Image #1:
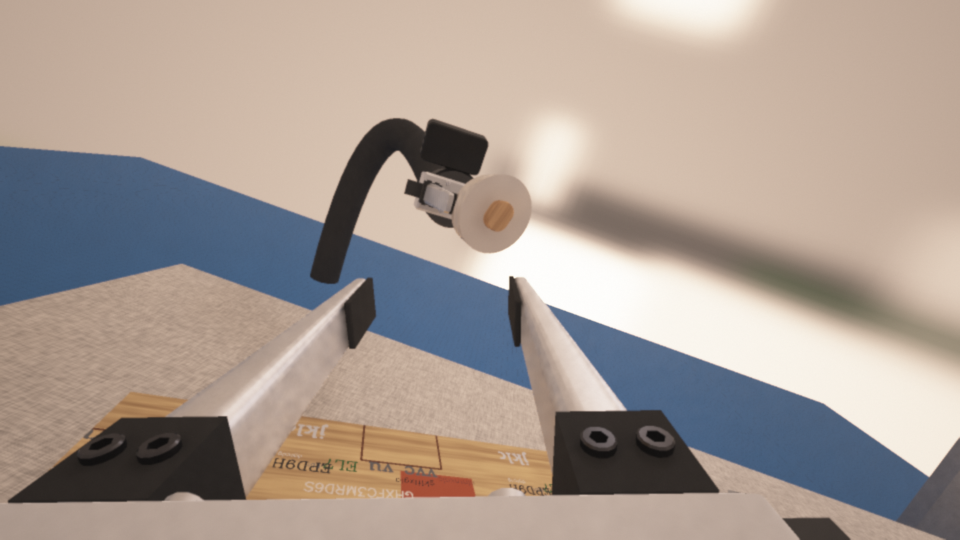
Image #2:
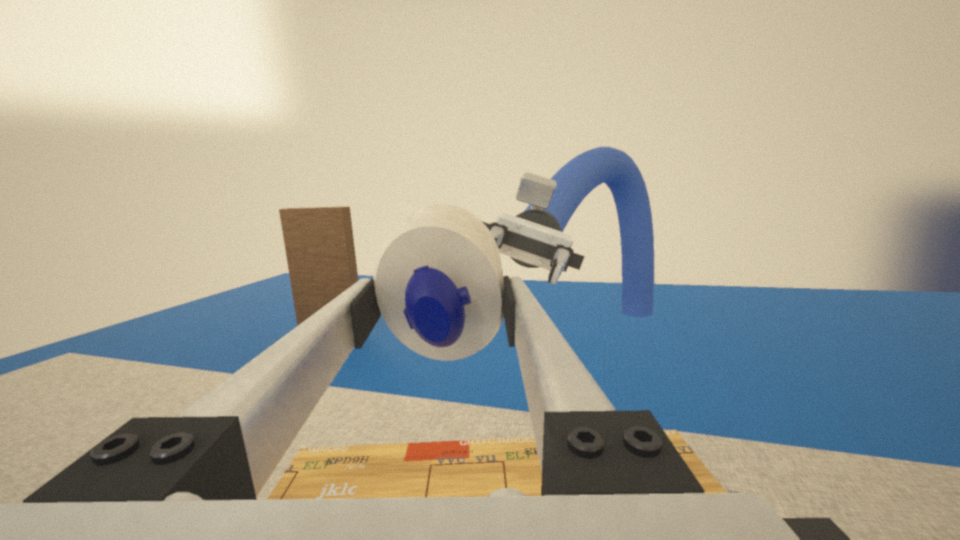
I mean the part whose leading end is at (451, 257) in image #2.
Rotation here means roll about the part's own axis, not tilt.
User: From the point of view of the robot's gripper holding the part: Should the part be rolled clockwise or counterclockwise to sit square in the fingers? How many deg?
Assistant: clockwise, 18°
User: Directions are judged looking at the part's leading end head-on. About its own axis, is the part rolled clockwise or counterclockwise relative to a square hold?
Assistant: clockwise
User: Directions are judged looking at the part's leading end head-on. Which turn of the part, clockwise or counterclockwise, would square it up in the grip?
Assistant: counterclockwise
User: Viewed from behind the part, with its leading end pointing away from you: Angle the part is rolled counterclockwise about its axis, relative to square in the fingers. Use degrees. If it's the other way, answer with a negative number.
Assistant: 18
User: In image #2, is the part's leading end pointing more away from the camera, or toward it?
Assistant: away
